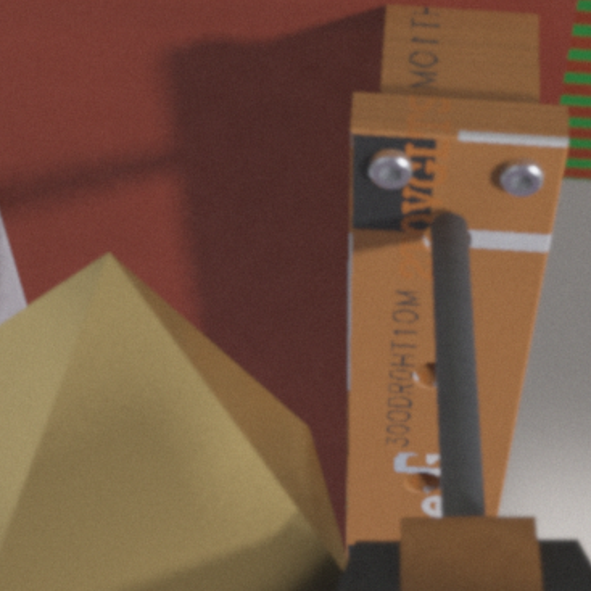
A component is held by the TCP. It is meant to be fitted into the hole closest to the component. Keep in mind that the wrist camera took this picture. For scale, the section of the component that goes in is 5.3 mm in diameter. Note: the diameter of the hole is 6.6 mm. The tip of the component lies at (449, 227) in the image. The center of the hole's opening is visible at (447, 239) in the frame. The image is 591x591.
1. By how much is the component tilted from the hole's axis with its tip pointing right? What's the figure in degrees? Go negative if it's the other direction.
-3
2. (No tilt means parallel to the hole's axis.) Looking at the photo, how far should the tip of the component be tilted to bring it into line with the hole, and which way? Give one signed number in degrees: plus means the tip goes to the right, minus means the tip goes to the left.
3°
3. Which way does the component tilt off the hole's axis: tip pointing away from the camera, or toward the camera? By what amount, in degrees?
6° away
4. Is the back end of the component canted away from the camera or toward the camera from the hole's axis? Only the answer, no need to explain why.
Toward
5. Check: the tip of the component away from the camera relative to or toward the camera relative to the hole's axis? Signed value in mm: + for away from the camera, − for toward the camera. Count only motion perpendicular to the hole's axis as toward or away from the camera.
-3.9
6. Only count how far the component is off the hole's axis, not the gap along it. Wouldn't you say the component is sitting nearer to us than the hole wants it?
Yes
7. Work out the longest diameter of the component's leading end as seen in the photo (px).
38
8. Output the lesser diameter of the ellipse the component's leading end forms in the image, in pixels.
30
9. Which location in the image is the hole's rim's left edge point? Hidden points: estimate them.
(424, 239)
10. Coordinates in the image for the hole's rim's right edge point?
(470, 240)
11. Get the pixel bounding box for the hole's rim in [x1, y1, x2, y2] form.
[424, 222, 470, 255]
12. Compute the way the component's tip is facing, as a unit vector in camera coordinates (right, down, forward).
[-0.02, -0.81, 0.58]
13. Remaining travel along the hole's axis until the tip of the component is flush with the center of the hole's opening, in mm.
1.5 mm
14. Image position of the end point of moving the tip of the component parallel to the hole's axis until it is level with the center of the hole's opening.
(449, 219)
